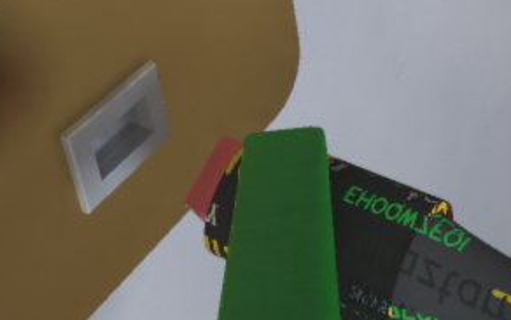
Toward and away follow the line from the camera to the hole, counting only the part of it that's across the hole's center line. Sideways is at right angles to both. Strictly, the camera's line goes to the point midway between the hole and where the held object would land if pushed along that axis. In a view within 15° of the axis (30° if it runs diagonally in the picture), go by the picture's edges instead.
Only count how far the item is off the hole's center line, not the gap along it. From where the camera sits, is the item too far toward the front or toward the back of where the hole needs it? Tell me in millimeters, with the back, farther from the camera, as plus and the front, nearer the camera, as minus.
-2.8 mm

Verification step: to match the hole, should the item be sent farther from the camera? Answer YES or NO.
YES

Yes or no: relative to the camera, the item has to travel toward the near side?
No

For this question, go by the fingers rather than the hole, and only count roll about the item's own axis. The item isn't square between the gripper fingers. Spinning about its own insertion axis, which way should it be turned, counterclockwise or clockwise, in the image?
clockwise

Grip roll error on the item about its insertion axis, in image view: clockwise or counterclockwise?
counterclockwise

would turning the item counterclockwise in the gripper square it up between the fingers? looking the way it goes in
no

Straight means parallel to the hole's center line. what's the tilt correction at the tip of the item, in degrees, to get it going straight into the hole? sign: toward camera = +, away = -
+1.7°

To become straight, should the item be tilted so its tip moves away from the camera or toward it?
It should be tilted so its tip moves toward the camera.

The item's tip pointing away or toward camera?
away

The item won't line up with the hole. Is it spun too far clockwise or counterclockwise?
It's spun 24.3° too far counterclockwise.
